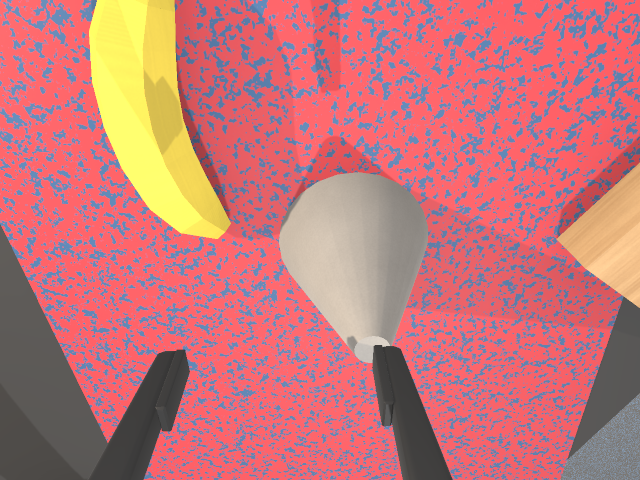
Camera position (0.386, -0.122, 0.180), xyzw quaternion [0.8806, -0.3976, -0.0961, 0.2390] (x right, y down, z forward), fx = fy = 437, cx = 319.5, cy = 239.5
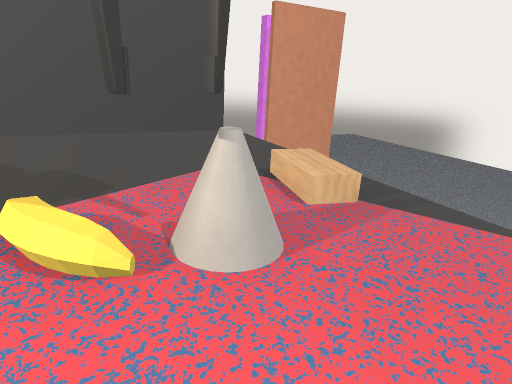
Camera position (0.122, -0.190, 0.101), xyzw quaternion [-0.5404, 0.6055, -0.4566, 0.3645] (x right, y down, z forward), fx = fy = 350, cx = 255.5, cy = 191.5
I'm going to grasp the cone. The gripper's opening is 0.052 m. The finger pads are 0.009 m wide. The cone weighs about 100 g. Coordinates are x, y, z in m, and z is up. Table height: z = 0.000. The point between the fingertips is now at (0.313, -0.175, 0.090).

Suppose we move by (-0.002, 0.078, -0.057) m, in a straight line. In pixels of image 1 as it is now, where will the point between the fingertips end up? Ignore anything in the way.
(106, 127)

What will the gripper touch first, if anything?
Nothing

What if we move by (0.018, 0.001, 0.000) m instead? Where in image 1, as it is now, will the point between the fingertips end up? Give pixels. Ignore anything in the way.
(320, 316)

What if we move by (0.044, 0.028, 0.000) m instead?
(308, 187)
